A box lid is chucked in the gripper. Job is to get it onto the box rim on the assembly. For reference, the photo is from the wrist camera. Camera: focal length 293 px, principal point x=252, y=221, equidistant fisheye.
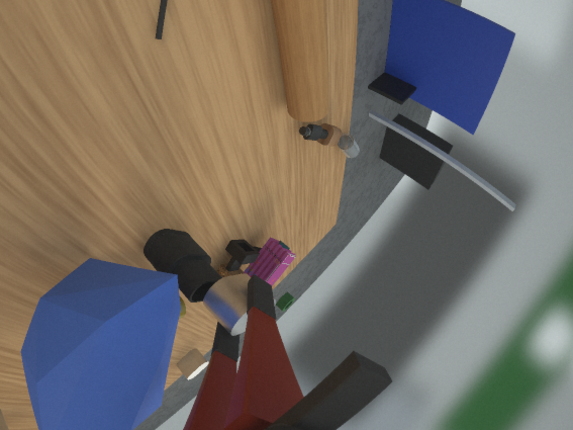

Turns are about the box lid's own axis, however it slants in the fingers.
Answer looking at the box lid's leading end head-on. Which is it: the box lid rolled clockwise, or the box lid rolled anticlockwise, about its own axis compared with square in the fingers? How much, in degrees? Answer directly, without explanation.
clockwise, 7.4 degrees
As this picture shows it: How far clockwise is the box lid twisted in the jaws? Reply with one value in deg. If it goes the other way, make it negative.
-7.4
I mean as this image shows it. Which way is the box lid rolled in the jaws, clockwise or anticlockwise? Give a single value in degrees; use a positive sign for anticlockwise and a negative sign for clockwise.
7.4
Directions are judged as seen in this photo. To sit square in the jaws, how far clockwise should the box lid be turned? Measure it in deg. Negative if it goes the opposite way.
7.4
